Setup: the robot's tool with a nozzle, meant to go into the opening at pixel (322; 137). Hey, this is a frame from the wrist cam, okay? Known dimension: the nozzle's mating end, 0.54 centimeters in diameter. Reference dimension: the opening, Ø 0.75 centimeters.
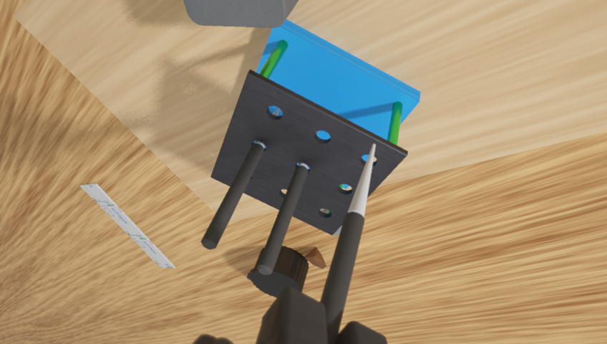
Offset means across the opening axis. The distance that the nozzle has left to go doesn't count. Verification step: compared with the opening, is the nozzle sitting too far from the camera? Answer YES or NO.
NO
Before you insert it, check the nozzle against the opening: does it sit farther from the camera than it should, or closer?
Closer
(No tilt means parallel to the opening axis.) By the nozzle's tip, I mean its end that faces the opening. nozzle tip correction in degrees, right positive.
-2
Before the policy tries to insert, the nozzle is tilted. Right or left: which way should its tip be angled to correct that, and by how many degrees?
Left, 2 degrees
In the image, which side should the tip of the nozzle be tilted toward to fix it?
Left
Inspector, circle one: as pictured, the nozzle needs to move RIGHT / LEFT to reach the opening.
Left
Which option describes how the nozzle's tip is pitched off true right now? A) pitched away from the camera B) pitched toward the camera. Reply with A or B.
A
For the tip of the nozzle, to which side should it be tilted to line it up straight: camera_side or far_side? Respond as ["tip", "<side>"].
["tip", "camera_side"]
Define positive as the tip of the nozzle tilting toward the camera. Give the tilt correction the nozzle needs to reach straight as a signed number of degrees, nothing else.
5
